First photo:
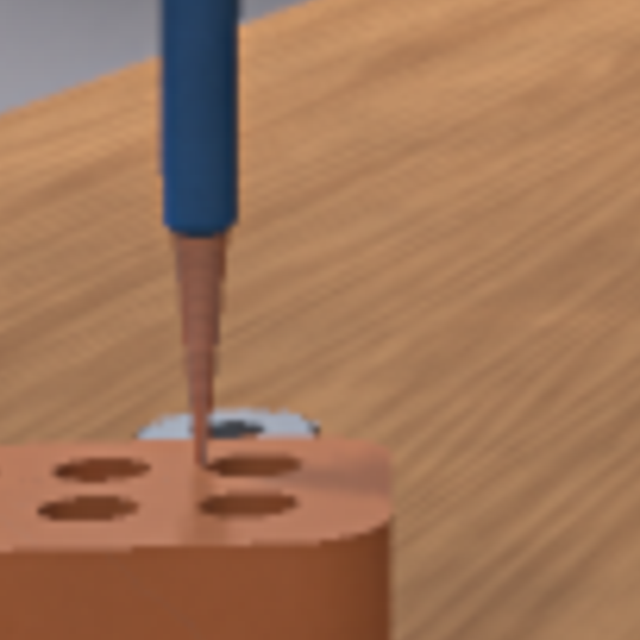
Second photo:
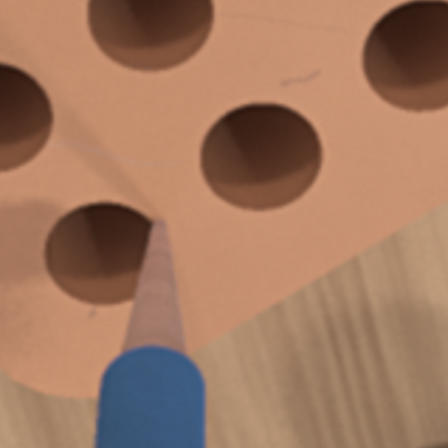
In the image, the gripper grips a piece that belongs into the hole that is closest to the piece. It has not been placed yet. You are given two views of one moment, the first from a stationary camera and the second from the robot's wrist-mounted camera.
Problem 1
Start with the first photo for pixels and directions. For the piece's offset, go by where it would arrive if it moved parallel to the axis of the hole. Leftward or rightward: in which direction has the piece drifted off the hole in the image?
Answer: Leftward
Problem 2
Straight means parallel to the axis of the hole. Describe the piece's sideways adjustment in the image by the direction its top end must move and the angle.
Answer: Left, 2°
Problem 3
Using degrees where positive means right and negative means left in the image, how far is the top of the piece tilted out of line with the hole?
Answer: 2°
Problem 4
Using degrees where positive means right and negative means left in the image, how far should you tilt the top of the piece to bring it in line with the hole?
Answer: -2°
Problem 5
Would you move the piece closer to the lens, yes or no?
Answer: Yes
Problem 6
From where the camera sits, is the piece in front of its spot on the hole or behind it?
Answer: behind
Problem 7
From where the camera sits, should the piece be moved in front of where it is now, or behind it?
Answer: in front
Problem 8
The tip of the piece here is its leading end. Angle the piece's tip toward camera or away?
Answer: toward
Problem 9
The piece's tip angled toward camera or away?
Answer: away
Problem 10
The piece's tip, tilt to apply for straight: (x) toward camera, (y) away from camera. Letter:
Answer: x
